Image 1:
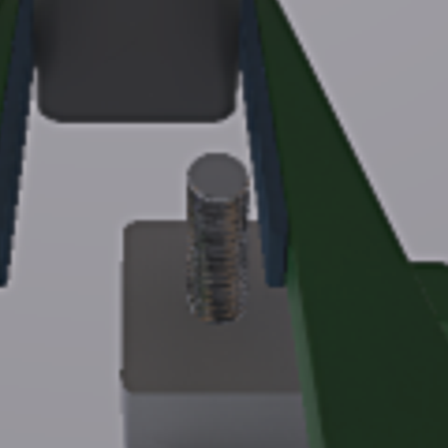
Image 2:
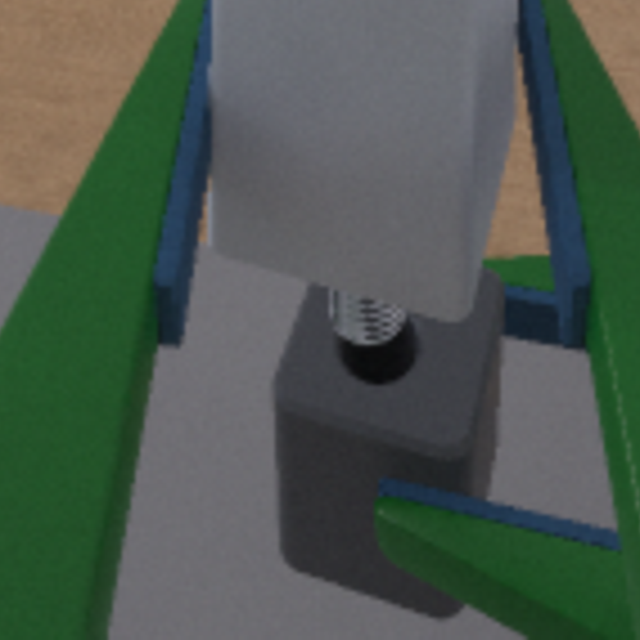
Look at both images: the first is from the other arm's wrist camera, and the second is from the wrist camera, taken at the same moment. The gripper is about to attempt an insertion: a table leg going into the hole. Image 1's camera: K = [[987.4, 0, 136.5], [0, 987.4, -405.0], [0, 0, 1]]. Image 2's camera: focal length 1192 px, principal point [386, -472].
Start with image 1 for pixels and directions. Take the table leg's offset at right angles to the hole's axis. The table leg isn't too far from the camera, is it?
No, it isn't.
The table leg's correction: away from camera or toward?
Away from the camera.
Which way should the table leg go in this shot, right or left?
It should go left.
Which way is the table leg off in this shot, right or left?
It's off to the right.
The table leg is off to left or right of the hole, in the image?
Right
